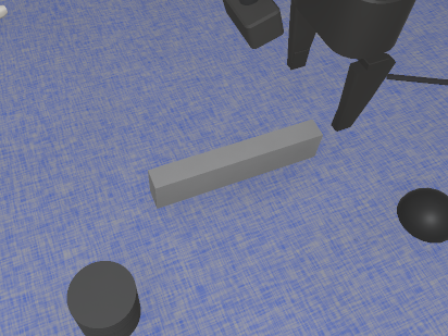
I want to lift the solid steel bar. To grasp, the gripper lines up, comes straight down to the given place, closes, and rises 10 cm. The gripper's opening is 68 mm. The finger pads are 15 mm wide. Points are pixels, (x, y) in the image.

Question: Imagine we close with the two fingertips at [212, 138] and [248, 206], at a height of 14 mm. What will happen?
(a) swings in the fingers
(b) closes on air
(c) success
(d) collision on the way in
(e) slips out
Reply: c
